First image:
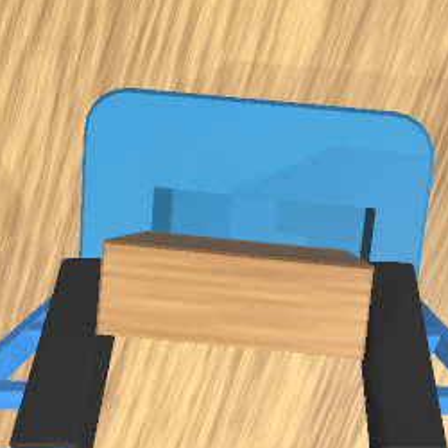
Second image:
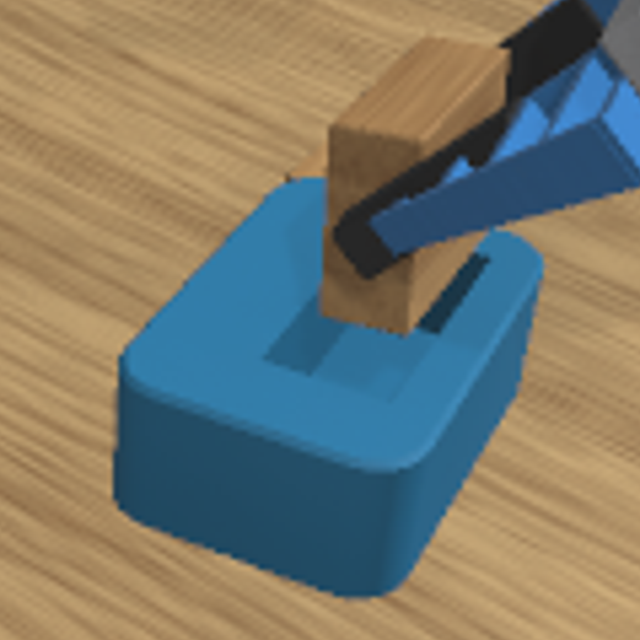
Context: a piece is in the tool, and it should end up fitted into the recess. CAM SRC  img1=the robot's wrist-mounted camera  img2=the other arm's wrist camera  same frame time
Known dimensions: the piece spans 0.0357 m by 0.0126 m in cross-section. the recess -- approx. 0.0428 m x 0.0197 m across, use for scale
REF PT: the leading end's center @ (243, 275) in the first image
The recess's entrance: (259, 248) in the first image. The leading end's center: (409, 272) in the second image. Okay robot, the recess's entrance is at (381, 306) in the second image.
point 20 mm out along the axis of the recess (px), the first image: (249, 267)
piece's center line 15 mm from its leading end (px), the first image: (239, 286)
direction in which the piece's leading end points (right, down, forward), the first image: [0.00, -0.08, 1.00]
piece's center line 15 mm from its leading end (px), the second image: (416, 175)
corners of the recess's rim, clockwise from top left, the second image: (372, 222), (491, 257), (392, 403), (260, 359)
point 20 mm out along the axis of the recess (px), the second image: (399, 187)
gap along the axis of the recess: 8 mm
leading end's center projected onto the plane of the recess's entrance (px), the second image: (401, 320)
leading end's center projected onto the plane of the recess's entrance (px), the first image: (247, 266)

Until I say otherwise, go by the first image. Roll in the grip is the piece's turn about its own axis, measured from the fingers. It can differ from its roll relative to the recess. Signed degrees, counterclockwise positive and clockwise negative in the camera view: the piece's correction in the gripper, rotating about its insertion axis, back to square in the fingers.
5°

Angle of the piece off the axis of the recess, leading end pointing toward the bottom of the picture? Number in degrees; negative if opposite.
5

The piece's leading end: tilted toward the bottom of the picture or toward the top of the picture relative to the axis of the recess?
down

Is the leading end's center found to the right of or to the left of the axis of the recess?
left

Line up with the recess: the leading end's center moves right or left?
right

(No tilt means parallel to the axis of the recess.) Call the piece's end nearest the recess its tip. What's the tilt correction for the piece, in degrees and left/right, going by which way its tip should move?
4° right

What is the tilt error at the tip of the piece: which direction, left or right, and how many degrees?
Left, 4°

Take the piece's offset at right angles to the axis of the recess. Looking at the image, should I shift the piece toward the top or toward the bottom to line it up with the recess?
Shift it toward the top of the image.

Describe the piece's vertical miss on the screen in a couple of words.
Too far down

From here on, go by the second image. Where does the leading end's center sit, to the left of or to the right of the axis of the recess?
right
